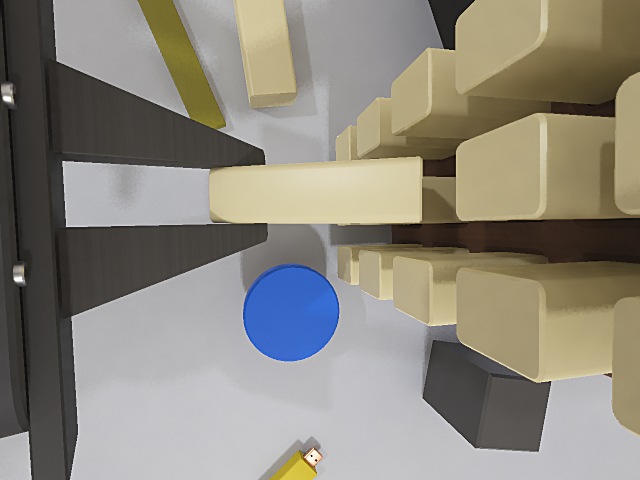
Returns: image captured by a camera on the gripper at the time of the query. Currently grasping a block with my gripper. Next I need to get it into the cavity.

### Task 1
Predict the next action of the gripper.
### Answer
Tilt the block's tail end 28 degrees toward the camera, pivoting on its tip. Then push it straight in.
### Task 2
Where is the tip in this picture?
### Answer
(421, 192)
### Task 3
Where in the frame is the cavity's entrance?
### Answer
(510, 193)
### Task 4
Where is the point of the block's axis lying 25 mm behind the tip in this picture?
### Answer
(331, 195)
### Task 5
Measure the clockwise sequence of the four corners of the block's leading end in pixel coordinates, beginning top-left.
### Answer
(422, 157), (421, 219), (421, 221), (421, 171)
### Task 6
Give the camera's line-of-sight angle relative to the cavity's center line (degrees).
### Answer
49
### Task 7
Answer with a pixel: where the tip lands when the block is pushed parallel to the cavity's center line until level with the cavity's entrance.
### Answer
(511, 193)
